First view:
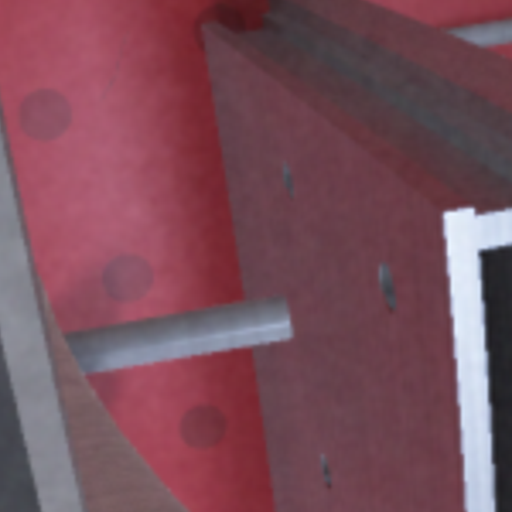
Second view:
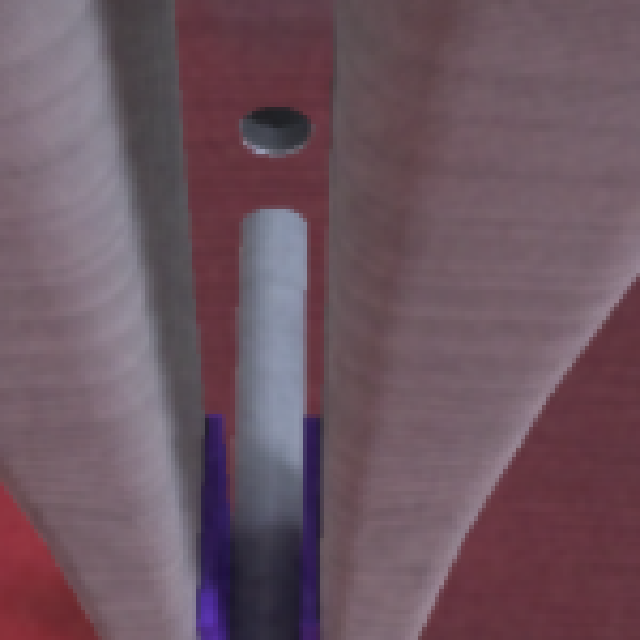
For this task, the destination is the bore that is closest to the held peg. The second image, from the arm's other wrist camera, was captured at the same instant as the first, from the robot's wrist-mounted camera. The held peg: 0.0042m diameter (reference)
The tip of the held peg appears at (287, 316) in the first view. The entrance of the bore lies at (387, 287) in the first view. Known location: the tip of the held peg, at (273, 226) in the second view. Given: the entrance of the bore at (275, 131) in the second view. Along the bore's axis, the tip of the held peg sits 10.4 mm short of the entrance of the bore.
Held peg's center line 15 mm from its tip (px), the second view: (269, 424)
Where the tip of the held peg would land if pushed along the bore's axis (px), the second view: (277, 114)
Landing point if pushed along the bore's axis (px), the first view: (392, 294)
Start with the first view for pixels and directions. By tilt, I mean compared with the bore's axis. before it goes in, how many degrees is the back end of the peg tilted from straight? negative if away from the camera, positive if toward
-4°
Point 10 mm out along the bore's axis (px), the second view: (272, 238)
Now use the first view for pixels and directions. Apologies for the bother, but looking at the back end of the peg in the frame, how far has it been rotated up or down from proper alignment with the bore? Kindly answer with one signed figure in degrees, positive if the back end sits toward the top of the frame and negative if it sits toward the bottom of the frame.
+2°
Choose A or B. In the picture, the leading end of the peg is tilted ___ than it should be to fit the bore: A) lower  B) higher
A
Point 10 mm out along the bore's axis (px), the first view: (287, 307)
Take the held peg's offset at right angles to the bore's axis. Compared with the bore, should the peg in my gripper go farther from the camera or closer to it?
It should go farther from the camera.
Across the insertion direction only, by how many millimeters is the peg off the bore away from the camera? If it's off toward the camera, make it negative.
-1.5 mm
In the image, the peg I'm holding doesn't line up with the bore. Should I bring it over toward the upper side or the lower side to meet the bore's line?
upper
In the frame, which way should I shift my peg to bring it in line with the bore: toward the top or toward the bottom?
top
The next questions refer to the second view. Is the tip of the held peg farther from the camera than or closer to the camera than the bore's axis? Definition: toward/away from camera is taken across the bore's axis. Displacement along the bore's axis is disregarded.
Closer
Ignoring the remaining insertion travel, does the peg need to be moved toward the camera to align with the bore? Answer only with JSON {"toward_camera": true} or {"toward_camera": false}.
{"toward_camera": false}
